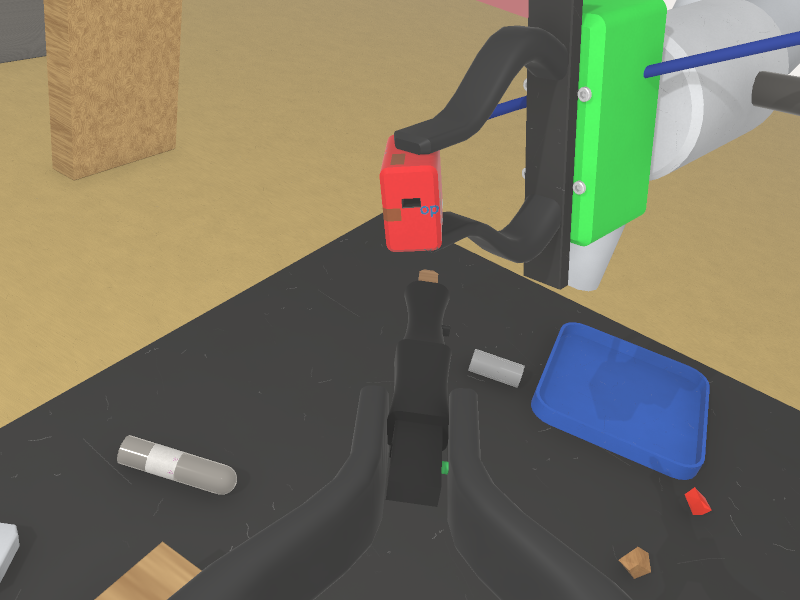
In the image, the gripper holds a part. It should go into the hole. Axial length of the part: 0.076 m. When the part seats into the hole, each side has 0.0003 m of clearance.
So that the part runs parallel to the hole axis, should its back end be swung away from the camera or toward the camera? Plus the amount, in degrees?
1° away
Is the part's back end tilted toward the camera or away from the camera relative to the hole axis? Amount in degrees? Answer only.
1° toward
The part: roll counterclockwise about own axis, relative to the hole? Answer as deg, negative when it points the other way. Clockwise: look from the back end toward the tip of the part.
-12
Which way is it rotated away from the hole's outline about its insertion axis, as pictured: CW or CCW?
CW
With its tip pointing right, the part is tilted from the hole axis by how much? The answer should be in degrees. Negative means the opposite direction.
0
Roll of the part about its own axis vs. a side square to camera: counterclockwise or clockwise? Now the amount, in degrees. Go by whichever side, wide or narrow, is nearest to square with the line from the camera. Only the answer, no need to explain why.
5° clockwise
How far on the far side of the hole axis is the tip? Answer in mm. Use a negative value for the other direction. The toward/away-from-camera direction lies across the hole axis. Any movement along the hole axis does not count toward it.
-1
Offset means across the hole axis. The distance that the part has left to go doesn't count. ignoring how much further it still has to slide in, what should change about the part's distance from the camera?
make it farther
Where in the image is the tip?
(428, 271)
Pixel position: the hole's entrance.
(411, 203)
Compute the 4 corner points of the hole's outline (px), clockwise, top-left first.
(402, 199), (419, 198), (420, 206), (402, 207)
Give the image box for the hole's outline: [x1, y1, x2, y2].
[402, 198, 420, 207]
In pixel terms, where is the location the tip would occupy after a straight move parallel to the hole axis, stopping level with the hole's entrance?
(432, 201)
